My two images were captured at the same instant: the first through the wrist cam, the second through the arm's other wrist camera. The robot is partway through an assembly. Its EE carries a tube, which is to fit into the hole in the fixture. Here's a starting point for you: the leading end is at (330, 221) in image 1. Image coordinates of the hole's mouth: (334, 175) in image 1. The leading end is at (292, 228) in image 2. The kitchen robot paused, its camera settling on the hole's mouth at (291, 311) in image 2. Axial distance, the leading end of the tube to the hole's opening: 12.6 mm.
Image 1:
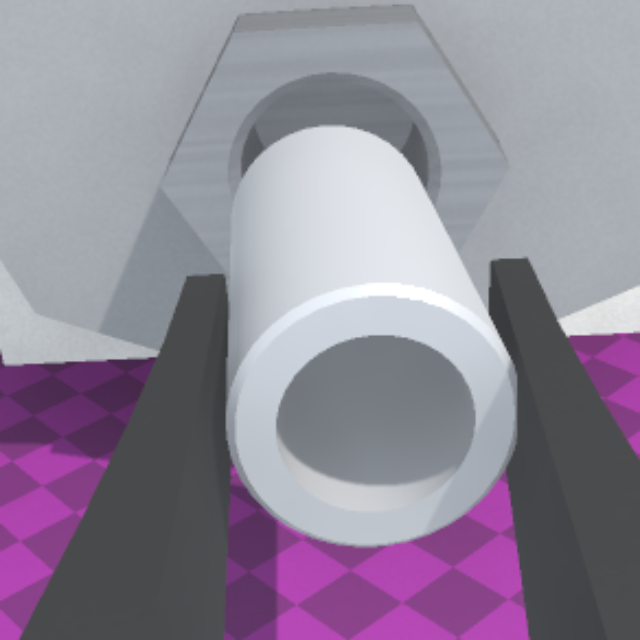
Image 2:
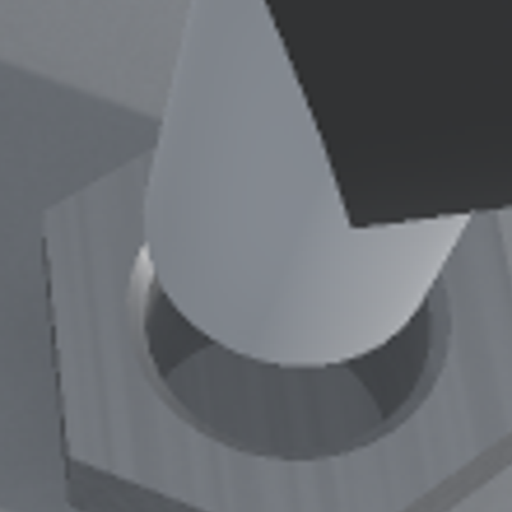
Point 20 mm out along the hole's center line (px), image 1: (335, 239)
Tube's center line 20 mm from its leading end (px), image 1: (344, 283)
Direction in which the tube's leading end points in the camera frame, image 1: [-0.06, -0.42, 0.91]
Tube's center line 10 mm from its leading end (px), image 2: (316, 167)
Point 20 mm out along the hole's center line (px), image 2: (315, 184)
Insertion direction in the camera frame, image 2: [-0.17, 0.44, 0.88]
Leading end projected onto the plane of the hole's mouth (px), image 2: (278, 305)
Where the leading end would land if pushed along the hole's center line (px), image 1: (330, 182)
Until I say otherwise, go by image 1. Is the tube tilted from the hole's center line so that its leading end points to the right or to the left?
Left
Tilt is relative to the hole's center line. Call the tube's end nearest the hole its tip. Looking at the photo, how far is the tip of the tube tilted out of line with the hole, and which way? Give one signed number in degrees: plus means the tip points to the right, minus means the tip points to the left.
-4°
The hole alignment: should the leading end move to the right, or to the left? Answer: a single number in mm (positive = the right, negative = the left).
0.6
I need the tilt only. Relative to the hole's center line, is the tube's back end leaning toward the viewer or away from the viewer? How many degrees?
5° toward
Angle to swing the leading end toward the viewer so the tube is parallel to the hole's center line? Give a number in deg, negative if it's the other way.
5
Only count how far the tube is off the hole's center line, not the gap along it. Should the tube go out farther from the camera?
No
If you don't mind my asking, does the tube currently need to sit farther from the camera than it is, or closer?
closer
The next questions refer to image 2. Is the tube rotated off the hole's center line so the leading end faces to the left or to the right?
Left
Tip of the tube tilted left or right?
Left
